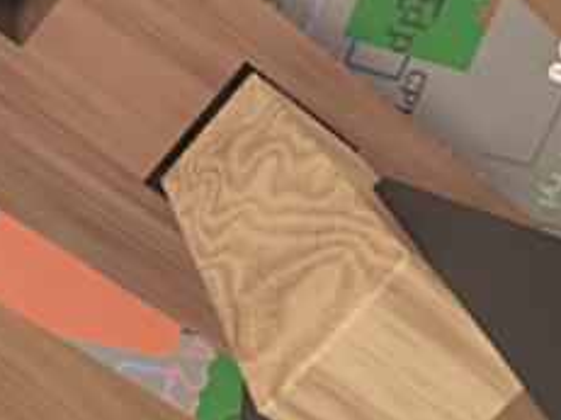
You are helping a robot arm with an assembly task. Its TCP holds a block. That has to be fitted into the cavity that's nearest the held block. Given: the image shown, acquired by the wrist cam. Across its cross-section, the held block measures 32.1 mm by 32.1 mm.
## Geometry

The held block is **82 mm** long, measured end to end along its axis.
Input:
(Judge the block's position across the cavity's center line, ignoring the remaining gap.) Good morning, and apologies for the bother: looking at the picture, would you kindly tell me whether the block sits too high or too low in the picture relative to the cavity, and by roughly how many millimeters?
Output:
Too high, by 2 mm
